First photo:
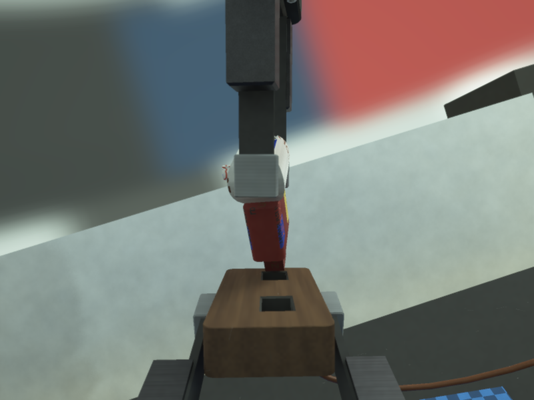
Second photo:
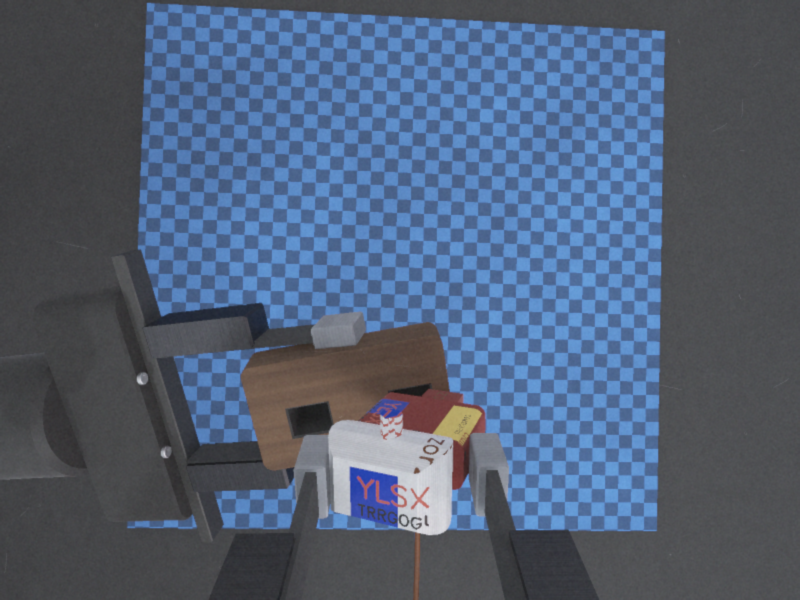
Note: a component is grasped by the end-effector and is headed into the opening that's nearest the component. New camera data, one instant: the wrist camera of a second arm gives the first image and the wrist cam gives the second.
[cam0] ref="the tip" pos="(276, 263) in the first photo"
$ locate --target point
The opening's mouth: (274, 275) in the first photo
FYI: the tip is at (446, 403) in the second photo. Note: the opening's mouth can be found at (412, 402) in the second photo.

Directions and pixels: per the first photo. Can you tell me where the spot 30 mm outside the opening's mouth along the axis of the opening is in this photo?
(273, 214)
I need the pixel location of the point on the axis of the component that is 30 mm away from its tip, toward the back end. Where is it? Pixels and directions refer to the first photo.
(268, 213)
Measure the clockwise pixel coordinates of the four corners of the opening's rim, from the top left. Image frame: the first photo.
(262, 271), (285, 271), (287, 279), (262, 279)
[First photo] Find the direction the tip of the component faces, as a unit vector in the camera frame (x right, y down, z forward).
[0.14, 0.88, 0.46]
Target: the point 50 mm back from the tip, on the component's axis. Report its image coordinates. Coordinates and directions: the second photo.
(395, 467)
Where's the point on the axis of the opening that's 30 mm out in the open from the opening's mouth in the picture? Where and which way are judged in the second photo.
(419, 444)
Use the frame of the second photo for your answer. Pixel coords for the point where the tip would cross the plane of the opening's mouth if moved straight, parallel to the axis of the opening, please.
(445, 399)
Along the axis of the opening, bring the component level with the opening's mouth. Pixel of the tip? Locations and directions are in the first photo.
(276, 268)
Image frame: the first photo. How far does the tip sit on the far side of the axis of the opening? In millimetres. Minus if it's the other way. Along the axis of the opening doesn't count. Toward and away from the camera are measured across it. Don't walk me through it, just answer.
12.4
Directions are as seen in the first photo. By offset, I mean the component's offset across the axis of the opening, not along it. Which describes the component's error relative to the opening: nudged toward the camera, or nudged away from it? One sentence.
It's nudged away from the camera.
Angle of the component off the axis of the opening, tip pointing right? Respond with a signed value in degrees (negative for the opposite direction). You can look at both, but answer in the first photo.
7
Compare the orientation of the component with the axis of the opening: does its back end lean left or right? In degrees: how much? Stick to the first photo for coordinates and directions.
Left, 7°
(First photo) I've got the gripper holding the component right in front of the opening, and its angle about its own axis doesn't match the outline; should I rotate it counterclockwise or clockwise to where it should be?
Rotate it 9° counterclockwise.
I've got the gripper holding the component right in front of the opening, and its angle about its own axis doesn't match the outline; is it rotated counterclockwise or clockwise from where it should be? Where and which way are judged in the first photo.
It's rotated 9° clockwise from where it should be.
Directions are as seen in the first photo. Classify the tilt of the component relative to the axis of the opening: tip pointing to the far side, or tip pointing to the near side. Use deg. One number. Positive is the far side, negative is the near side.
24
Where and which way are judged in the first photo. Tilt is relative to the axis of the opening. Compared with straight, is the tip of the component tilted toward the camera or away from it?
The tip is tilted 24° away from the camera.
